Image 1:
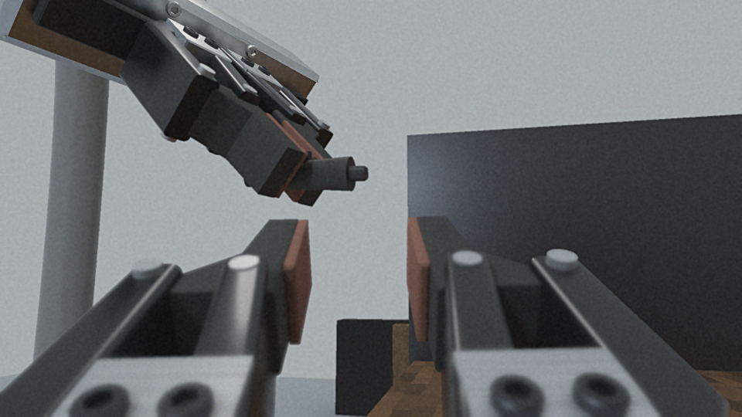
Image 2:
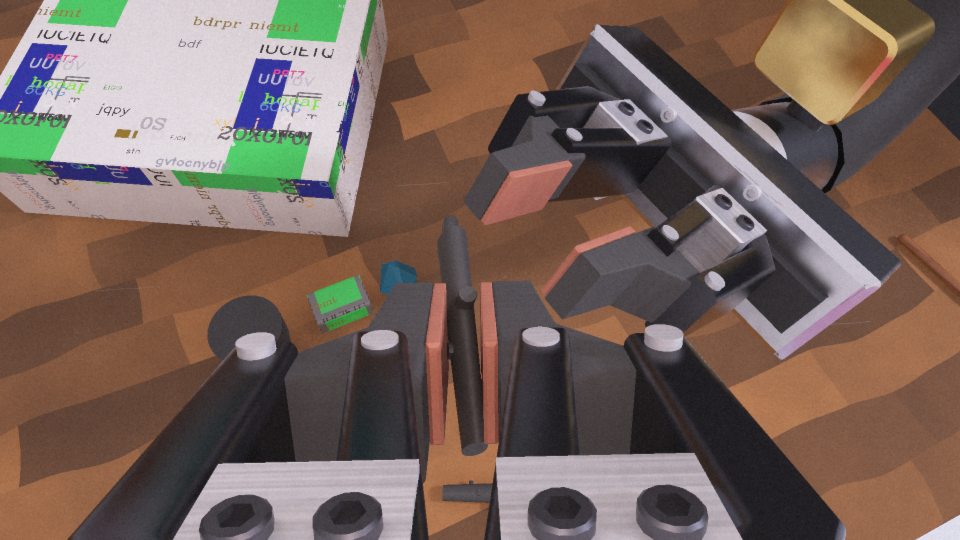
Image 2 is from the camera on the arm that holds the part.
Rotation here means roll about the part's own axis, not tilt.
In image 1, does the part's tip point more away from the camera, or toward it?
Toward
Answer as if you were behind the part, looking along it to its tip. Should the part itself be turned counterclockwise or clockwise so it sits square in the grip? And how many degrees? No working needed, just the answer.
Counterclockwise, 13°
